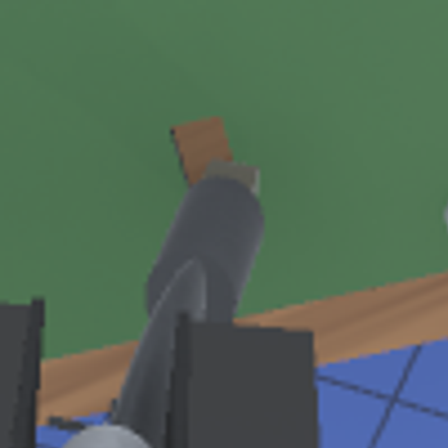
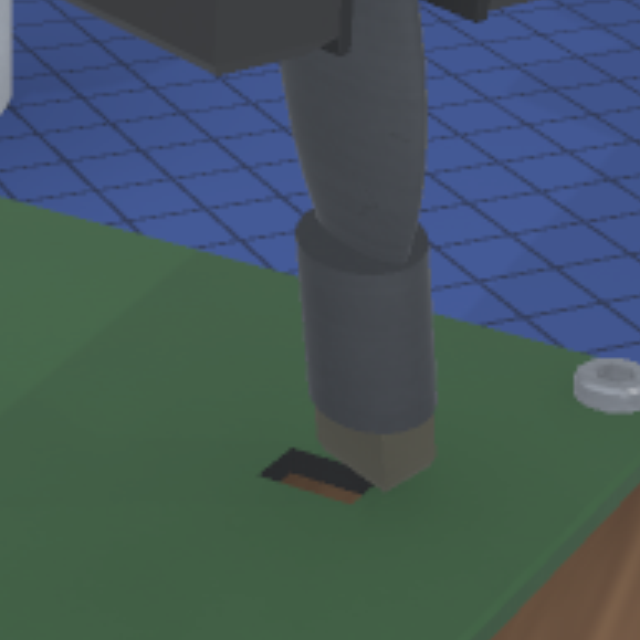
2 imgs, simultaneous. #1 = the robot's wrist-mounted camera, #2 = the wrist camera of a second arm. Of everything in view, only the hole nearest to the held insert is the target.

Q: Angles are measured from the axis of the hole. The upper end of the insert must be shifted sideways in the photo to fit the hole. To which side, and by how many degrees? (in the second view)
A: Right, 5°
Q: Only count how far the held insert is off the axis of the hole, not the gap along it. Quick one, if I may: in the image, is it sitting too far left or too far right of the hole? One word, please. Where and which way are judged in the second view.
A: right
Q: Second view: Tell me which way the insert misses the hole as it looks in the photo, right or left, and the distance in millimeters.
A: Right, 3.8 millimeters
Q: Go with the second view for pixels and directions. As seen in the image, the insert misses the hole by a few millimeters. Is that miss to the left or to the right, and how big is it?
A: To the right, 3.8 mm
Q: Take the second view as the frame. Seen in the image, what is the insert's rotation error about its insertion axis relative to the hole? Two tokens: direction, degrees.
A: clockwise 21
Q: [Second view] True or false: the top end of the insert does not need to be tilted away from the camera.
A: False
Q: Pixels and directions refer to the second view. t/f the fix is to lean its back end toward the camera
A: false
